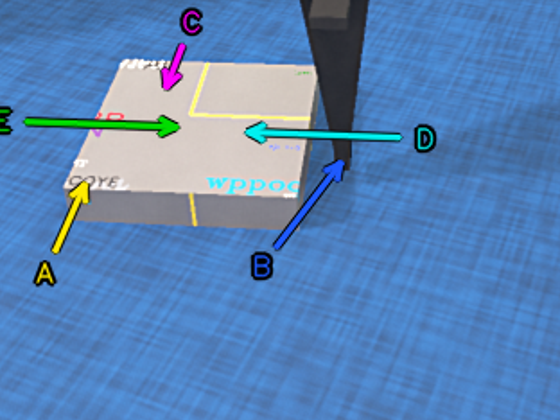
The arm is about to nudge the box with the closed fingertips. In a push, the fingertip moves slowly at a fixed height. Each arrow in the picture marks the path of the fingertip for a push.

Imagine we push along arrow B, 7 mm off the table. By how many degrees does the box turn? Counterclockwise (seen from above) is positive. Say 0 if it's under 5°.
32

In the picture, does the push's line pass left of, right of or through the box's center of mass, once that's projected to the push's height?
Right of it

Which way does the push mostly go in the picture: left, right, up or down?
up
